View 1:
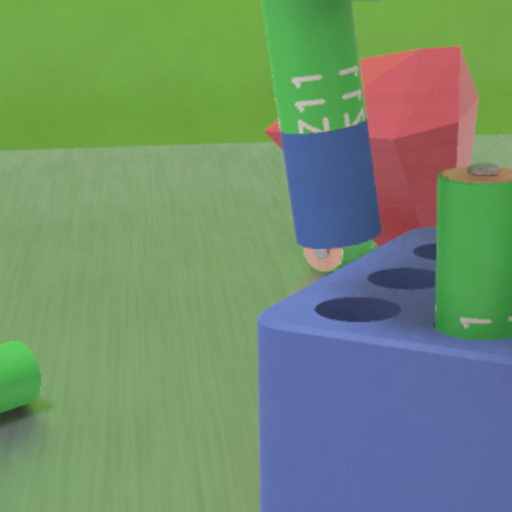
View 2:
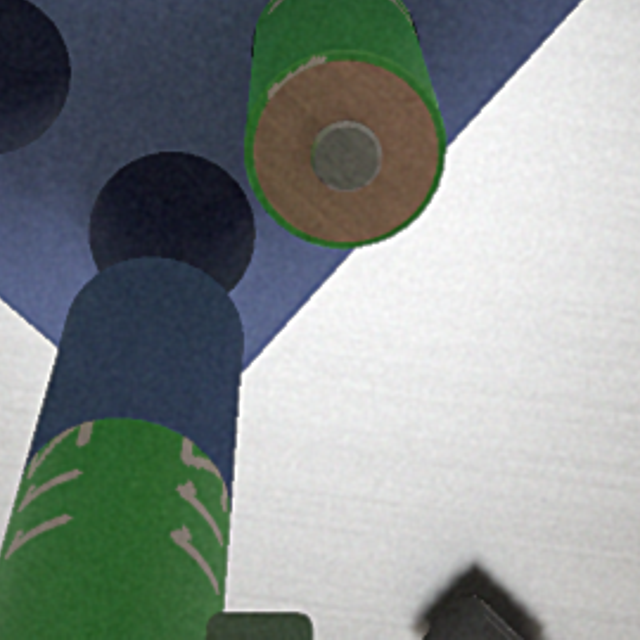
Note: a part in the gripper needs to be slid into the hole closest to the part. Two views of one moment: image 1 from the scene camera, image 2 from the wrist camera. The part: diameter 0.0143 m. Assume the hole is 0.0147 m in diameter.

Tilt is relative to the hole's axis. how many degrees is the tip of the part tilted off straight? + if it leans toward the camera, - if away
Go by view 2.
+7.7°

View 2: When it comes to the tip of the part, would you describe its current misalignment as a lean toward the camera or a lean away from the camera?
Toward

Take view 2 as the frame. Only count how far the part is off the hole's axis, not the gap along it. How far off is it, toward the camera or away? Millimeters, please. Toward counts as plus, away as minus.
-3.2 mm

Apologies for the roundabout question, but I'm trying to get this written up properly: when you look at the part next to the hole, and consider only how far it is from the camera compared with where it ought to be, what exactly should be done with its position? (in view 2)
Move it closer to the camera
